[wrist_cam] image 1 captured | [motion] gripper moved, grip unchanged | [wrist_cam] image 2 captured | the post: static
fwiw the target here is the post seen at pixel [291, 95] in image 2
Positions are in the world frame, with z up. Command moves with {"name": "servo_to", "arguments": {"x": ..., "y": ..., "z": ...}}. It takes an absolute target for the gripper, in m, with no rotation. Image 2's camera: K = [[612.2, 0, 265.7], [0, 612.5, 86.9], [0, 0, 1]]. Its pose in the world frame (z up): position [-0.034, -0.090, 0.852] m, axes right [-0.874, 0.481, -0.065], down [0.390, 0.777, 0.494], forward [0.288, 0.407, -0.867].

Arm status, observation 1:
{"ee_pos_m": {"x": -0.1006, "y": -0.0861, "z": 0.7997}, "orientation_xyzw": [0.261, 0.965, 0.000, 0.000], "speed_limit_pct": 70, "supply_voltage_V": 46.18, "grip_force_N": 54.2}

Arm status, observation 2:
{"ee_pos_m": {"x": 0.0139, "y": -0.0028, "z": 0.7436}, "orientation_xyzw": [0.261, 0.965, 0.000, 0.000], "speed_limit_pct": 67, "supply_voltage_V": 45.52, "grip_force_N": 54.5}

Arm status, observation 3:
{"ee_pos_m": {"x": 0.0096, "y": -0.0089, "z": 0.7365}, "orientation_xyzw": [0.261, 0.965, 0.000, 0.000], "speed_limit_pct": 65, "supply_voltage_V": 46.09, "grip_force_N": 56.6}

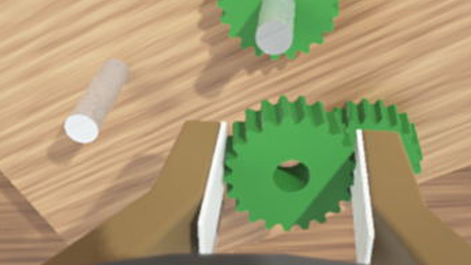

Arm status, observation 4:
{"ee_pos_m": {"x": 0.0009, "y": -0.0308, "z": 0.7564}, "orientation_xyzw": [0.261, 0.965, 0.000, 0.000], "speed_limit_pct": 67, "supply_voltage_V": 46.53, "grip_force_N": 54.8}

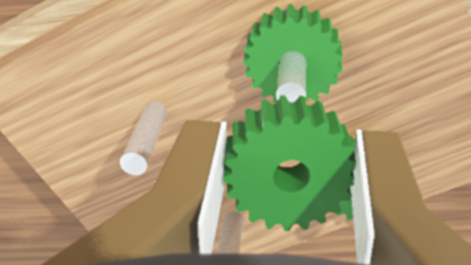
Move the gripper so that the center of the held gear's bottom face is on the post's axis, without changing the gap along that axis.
{"name": "servo_to", "arguments": {"x": 0.0009, "y": -0.0308, "z": 0.7564}}
